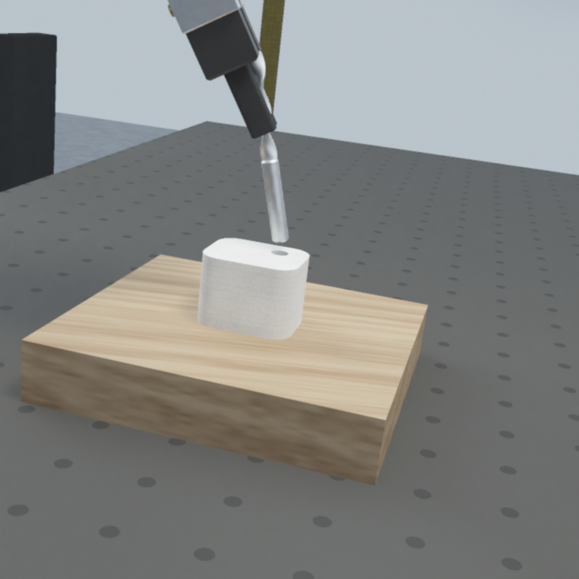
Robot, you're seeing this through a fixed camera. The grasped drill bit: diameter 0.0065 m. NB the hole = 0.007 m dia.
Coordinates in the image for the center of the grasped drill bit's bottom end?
x=280, y=240
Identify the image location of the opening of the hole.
x=279, y=253
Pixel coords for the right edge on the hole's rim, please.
x=288, y=254
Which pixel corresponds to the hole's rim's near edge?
x=279, y=255
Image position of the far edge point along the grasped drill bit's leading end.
x=281, y=238
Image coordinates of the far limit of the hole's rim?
x=280, y=250
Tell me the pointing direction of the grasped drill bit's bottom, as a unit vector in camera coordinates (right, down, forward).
[0.13, 0.93, 0.34]
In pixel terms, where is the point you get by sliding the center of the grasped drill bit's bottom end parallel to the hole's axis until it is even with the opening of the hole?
x=279, y=249
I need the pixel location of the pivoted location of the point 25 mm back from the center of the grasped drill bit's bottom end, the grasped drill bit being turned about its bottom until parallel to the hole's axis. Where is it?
x=287, y=177
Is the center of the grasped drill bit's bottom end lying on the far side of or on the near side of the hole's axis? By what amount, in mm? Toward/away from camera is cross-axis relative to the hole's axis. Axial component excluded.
4 mm to the far side
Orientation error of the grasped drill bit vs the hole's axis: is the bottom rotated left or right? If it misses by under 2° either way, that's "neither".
right
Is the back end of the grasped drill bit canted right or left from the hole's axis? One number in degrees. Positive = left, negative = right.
14
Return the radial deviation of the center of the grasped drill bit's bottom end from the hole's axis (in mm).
4
